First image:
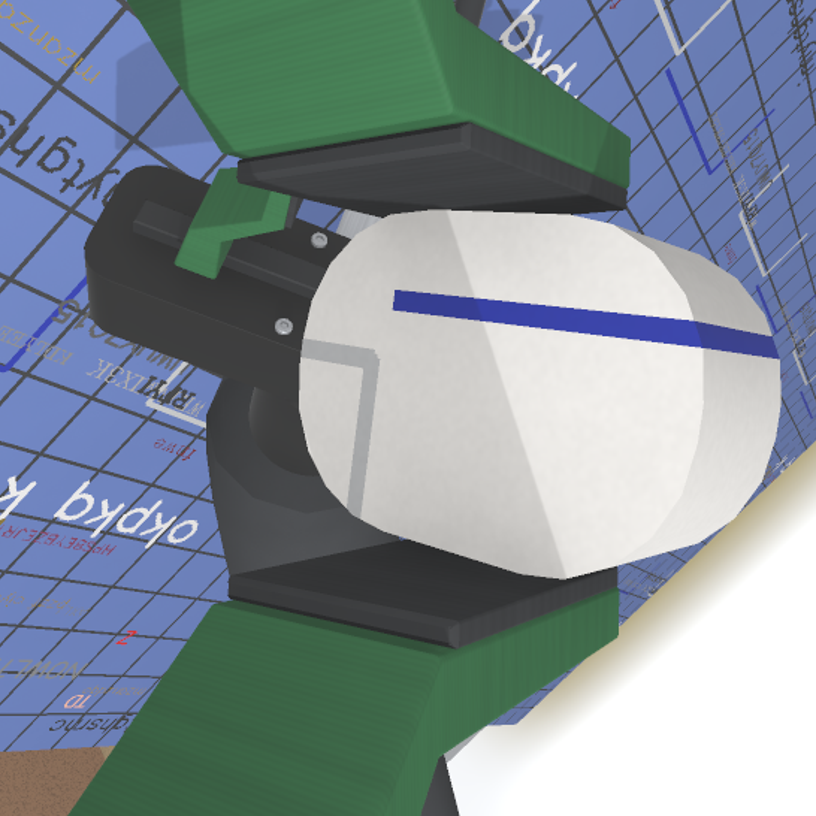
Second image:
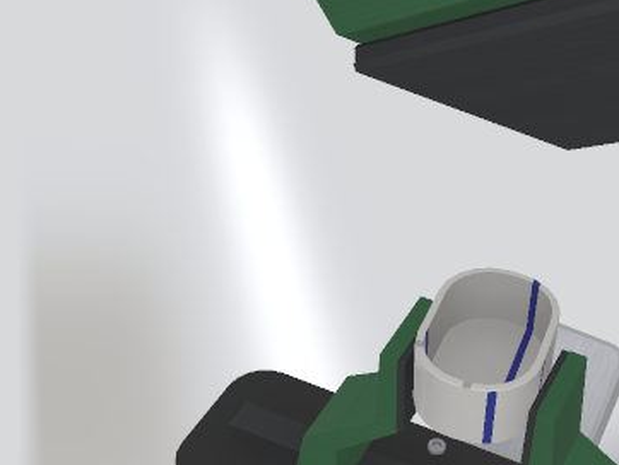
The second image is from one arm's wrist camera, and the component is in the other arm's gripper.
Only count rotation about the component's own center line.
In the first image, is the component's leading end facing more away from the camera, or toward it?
Away

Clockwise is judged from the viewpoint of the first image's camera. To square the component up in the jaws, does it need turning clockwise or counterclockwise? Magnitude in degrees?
7° counterclockwise

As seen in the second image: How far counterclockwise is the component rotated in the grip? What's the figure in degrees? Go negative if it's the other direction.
7

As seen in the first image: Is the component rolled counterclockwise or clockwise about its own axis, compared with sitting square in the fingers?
Clockwise
